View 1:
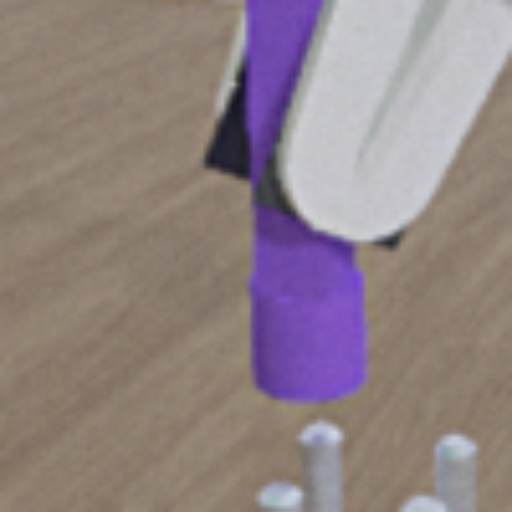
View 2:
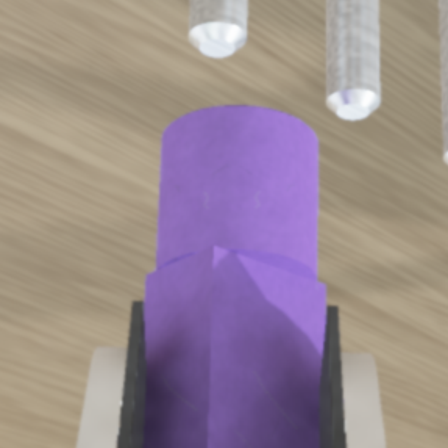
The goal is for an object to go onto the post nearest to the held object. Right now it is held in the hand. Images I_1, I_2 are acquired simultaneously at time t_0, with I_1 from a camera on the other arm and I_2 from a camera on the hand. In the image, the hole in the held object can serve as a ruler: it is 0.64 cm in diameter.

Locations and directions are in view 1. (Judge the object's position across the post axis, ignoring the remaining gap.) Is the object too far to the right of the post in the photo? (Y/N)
N
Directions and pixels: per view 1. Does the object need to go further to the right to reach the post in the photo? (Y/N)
Y
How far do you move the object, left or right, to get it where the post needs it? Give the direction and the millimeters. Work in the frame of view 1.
1 mm right
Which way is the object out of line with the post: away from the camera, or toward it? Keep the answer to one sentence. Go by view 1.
It is out of line toward the camera.
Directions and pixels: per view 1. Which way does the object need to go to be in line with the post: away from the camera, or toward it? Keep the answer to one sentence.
It needs to go away from the camera.
